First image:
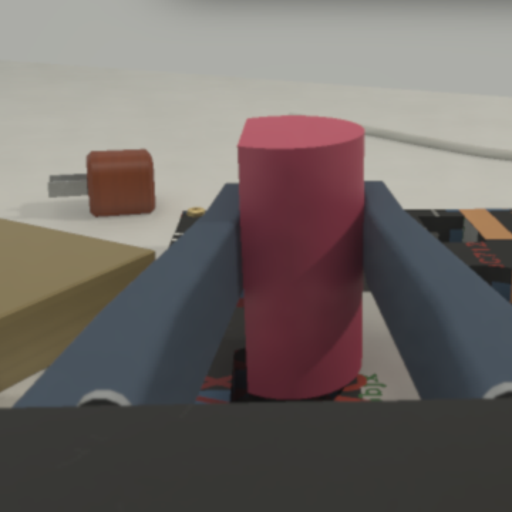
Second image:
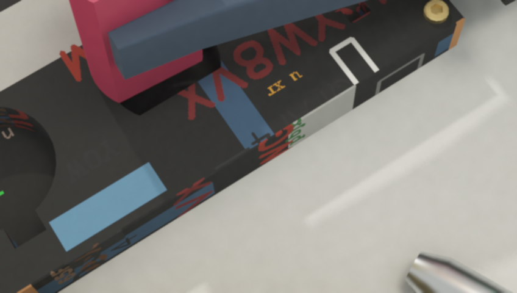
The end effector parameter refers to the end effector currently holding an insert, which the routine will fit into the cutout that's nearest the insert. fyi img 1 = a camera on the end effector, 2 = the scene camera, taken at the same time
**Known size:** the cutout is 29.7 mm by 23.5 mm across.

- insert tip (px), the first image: (292, 360)
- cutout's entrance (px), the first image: (274, 376)
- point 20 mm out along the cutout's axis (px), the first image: (273, 285)
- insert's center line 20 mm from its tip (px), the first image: (290, 270)
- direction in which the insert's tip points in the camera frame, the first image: [0.01, 0.95, 0.32]
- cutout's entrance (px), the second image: (163, 66)
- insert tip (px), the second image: (145, 56)
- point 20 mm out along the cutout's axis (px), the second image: (153, 27)
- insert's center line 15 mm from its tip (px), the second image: (140, 27)
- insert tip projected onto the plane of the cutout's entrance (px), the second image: (146, 60)
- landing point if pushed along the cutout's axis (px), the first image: (292, 370)
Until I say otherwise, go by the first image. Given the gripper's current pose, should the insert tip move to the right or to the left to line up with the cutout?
left
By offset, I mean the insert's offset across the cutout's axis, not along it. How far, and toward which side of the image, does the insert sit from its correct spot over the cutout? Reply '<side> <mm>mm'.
right 3.7mm
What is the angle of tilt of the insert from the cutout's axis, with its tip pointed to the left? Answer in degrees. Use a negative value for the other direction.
-1
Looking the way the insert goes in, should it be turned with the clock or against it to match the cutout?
Against it
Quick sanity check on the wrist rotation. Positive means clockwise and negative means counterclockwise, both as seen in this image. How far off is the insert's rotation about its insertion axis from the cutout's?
3°
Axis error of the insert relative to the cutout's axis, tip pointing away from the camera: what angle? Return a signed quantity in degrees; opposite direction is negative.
2
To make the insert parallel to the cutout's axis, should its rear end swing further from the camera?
yes
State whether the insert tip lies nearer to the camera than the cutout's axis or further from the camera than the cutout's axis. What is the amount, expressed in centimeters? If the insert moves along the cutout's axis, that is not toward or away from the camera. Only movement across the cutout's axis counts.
further, 0.28 cm
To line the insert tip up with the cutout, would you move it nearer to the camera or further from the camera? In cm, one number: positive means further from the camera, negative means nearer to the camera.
-0.28
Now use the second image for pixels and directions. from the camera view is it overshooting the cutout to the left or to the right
to the left
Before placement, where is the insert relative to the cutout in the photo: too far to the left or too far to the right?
It's too far to the left.
